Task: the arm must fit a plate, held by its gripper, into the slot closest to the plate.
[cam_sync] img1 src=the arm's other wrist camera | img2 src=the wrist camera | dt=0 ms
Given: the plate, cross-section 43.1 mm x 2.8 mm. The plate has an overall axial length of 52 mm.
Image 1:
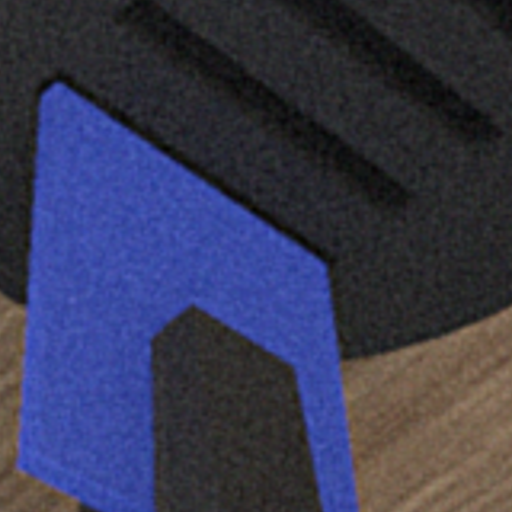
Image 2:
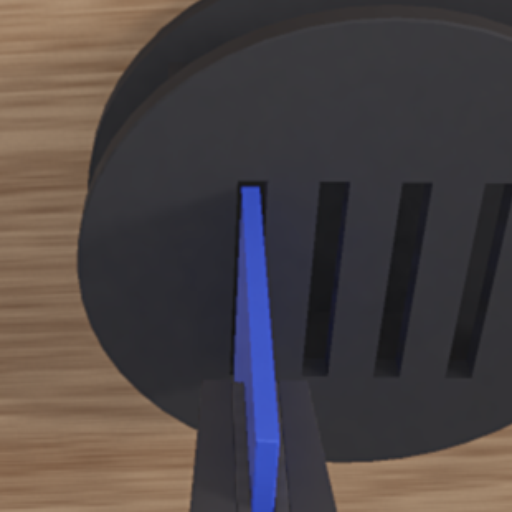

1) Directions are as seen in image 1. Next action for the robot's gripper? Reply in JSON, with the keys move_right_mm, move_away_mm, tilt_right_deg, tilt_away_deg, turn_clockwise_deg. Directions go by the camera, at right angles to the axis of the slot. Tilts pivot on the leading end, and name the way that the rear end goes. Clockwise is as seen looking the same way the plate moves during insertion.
{"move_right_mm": 0.2, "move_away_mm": -0.2, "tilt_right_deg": 0, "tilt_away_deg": 0, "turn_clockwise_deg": 0}
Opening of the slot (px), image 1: (192, 181)
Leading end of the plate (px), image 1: (190, 184)
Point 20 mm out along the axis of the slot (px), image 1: (199, 306)
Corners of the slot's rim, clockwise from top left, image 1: (29, 93), (58, 67), (339, 260), (309, 281)
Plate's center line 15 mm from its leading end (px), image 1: (195, 276)
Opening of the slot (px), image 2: (247, 284)
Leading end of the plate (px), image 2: (245, 285)
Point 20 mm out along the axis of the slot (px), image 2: (252, 370)
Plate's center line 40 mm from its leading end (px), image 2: (255, 476)
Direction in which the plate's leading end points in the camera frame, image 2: [0.03, -0.54, 0.84]
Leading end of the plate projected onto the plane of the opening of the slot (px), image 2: (245, 285)
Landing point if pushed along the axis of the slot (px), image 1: (190, 183)
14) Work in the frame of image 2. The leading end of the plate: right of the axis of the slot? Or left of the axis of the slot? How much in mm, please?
0 mm
